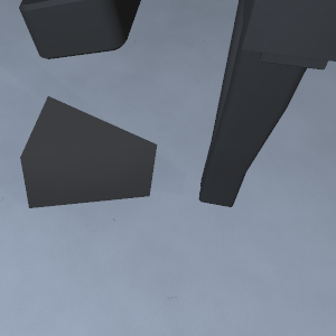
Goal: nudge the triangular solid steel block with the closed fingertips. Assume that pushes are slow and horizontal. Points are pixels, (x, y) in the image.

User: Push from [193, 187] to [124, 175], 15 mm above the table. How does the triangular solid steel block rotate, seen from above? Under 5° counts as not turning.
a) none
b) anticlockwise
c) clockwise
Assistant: a
